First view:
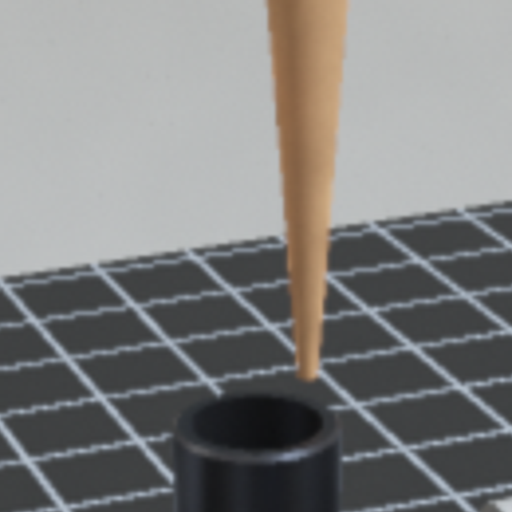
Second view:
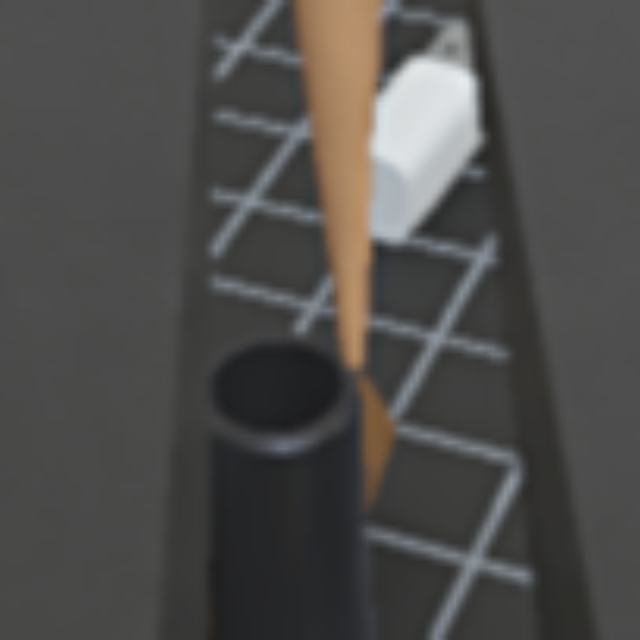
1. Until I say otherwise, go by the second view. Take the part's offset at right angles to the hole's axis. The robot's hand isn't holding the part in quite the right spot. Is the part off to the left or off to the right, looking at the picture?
It's off to the right.
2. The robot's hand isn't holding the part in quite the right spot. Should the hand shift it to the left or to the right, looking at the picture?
It should shift it to the left.
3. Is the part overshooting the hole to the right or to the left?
right
